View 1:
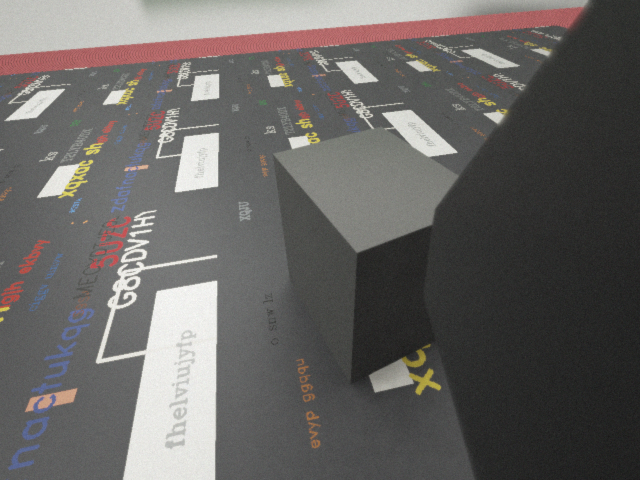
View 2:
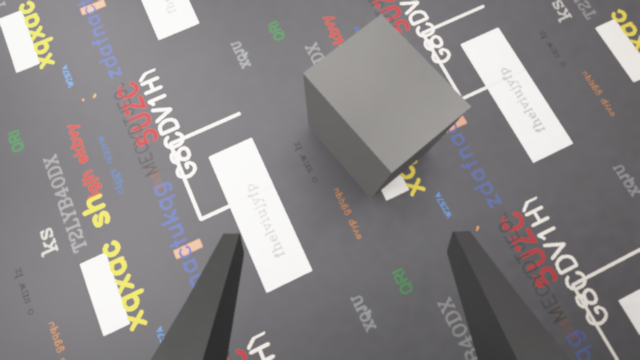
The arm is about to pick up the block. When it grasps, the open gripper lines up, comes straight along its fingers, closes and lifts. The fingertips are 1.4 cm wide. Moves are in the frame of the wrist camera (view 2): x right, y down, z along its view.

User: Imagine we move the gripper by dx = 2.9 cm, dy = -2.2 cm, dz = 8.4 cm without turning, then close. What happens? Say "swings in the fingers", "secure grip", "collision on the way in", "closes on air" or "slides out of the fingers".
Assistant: slides out of the fingers

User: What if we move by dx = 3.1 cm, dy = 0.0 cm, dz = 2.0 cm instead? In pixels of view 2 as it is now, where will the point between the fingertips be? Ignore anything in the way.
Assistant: [407, 234]

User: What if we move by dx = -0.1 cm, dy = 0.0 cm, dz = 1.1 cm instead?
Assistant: [341, 237]

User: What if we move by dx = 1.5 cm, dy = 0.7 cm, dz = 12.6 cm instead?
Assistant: [353, 223]

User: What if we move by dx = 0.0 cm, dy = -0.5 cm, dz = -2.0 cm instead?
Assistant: [349, 236]

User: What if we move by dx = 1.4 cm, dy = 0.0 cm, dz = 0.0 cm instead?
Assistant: [378, 241]

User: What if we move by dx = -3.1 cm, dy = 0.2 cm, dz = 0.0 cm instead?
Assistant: [270, 246]

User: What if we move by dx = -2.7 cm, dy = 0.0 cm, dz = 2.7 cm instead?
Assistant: [287, 232]

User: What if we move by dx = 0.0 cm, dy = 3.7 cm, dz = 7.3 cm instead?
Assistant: [337, 281]
